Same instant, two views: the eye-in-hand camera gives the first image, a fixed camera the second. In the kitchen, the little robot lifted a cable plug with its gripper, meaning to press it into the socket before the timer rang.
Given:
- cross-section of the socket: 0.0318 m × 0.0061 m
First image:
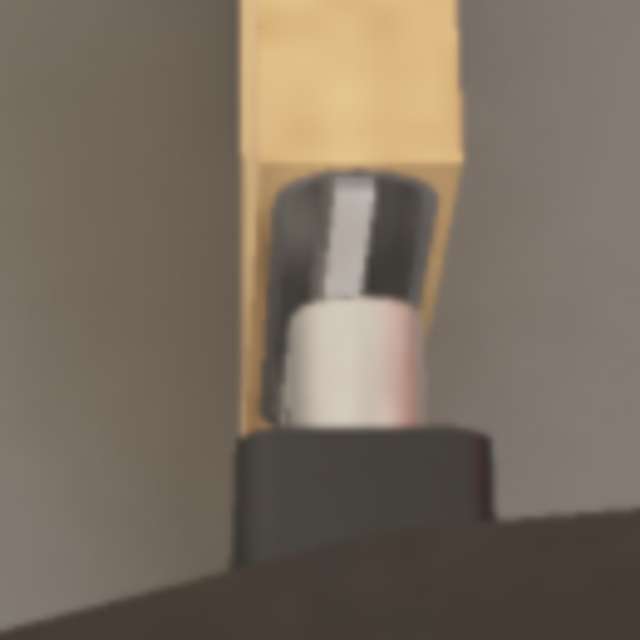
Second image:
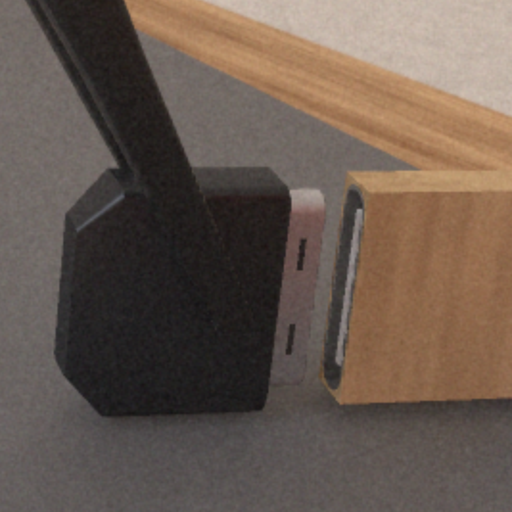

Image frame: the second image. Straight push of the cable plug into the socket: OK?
Yes. It's lined up and straight, so guide it straight in.
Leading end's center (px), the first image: (341, 422)
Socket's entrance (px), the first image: (341, 315)
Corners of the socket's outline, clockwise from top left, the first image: (289, 177), (428, 177), (385, 428), (270, 428)
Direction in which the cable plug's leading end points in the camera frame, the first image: [0.00, -0.92, 0.40]
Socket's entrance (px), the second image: (343, 288)
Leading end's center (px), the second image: (308, 288)
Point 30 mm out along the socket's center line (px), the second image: (151, 293)
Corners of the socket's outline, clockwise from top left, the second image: (348, 184), (364, 199), (337, 391), (322, 372)
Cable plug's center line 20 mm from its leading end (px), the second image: (180, 291)
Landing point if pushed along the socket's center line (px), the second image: (342, 287)
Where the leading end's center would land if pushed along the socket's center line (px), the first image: (339, 314)
